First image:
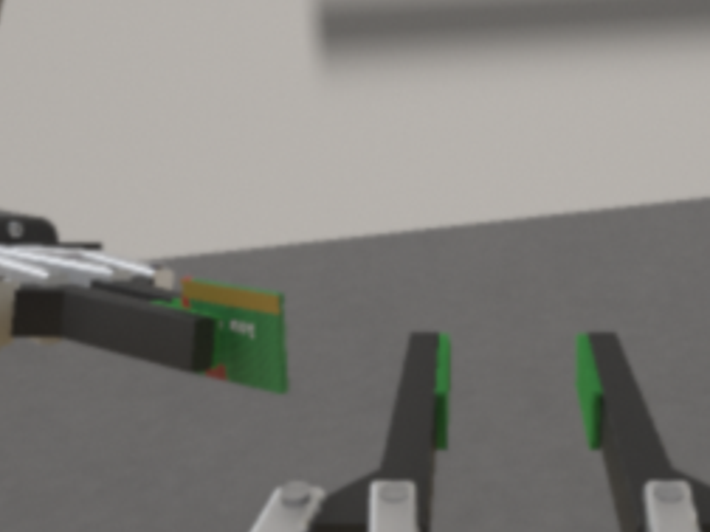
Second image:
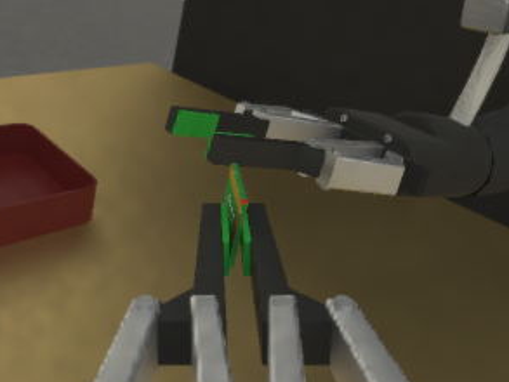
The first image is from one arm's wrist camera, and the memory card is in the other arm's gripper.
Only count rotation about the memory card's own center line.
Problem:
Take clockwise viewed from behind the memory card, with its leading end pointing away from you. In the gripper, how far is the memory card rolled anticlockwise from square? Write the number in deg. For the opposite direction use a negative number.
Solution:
-11
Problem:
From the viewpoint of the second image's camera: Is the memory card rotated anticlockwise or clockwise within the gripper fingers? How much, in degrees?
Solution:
11° clockwise
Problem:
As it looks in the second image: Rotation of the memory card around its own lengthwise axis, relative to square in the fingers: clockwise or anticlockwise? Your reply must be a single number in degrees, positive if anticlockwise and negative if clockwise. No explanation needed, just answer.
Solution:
-11
